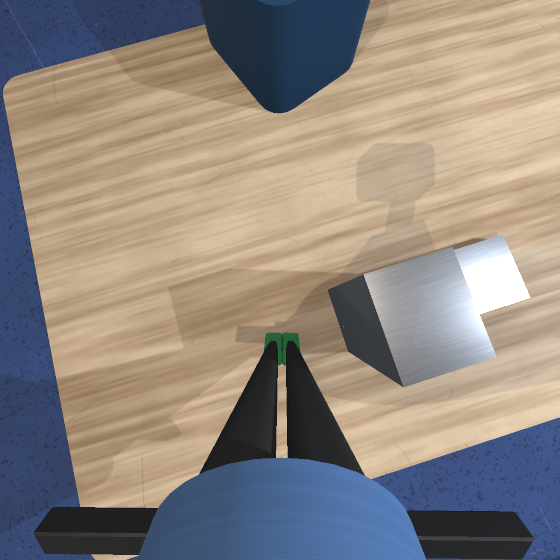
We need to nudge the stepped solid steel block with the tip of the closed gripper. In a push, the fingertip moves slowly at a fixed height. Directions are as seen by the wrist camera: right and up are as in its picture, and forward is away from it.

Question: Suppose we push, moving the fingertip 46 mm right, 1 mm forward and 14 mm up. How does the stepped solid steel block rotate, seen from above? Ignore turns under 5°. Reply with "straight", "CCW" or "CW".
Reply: straight

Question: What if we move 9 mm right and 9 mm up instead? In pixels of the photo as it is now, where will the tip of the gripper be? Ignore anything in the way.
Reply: (296, 324)
